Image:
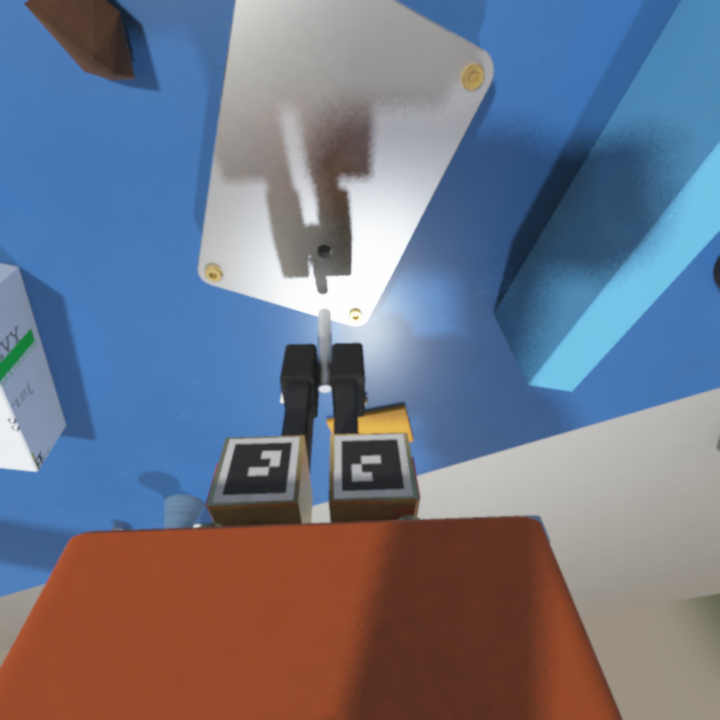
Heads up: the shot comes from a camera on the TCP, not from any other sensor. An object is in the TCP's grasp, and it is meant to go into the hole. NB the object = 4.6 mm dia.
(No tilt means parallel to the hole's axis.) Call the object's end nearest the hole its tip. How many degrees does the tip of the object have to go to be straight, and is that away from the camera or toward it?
7.6°, away from the camera
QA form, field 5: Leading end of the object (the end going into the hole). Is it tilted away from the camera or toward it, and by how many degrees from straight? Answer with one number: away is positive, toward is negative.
-7.6°
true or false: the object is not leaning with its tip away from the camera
true
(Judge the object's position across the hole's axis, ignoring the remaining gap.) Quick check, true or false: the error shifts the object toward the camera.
False
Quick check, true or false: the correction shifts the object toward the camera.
True
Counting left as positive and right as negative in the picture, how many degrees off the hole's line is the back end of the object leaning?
-1.6°
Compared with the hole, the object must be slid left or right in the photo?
Left
